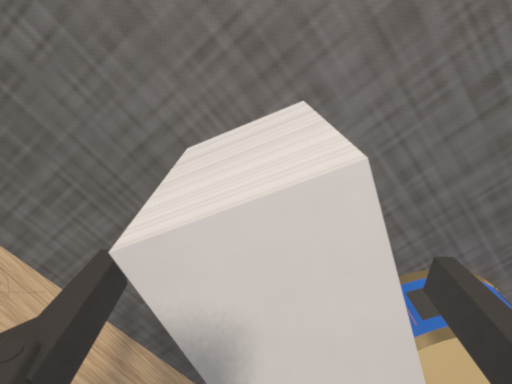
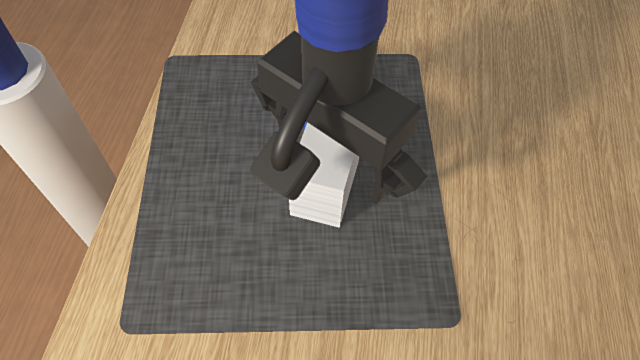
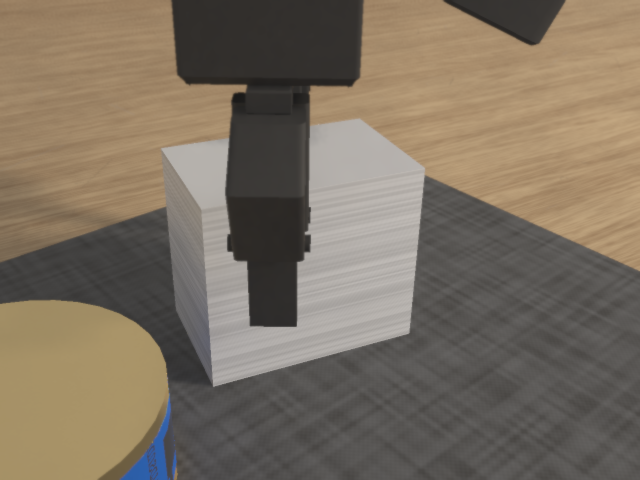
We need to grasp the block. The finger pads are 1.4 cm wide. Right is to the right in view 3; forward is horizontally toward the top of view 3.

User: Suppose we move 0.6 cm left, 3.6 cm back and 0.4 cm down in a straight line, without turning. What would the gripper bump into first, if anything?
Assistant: The block
